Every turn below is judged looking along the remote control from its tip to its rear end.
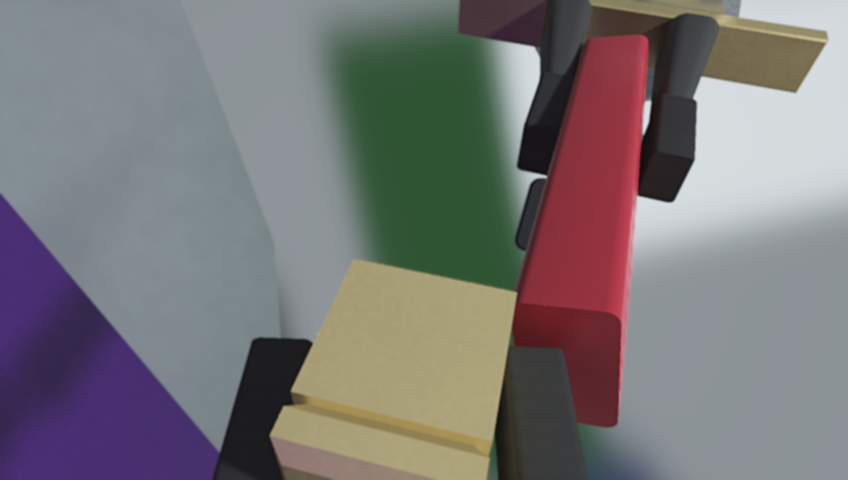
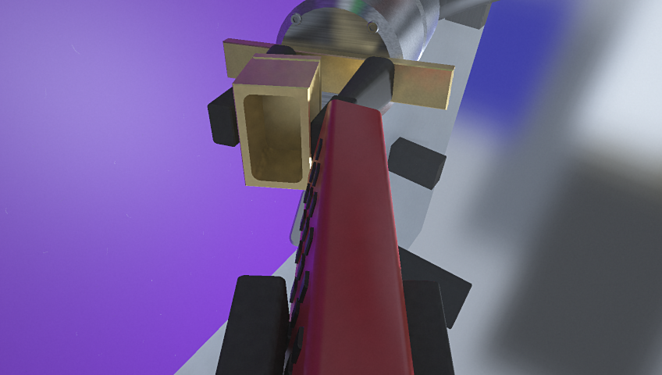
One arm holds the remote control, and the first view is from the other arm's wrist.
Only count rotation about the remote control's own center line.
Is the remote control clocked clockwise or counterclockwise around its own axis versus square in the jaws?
counterclockwise
